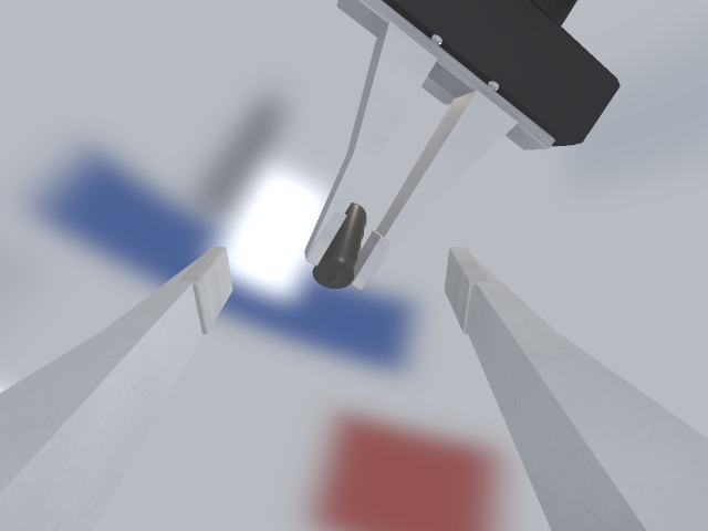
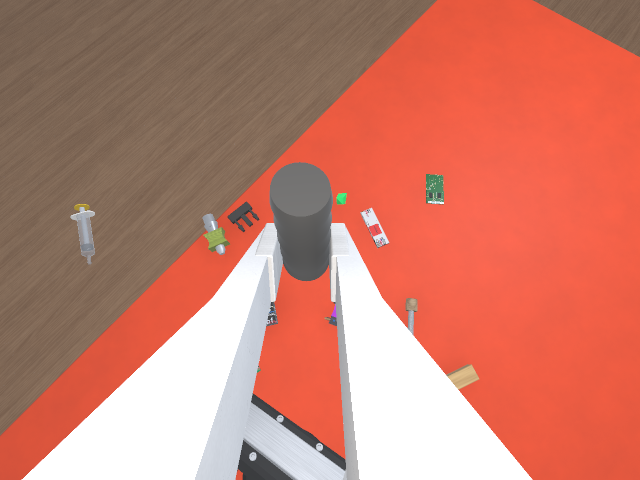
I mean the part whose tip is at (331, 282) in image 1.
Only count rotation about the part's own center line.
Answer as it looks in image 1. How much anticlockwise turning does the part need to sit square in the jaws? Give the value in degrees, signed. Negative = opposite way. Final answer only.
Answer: 11.4
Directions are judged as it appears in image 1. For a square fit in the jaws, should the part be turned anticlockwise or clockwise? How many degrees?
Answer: Anticlockwise, 11.4°
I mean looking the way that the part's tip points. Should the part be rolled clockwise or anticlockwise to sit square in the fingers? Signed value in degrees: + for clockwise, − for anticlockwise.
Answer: 11.4
